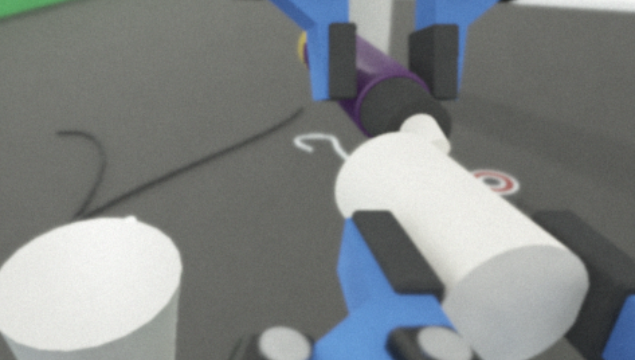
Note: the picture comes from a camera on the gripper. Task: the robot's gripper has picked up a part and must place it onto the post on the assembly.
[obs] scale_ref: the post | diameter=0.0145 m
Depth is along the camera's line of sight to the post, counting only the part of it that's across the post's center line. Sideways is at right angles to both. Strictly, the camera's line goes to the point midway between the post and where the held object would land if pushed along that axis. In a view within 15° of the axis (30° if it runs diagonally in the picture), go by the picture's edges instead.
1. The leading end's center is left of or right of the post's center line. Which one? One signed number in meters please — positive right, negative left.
-0.0101

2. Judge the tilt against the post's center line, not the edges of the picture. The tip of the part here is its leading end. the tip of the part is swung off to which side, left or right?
left

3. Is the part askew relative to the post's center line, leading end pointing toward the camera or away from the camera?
Toward

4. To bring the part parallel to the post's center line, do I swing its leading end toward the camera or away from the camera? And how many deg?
4 deg away

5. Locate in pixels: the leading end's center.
(388, 181)

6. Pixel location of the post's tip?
(437, 149)

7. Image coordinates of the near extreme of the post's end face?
(430, 142)

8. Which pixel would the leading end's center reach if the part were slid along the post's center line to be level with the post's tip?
(381, 173)

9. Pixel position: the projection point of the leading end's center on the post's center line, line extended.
(446, 157)

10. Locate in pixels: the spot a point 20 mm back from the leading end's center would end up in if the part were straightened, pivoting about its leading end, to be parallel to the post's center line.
(441, 250)
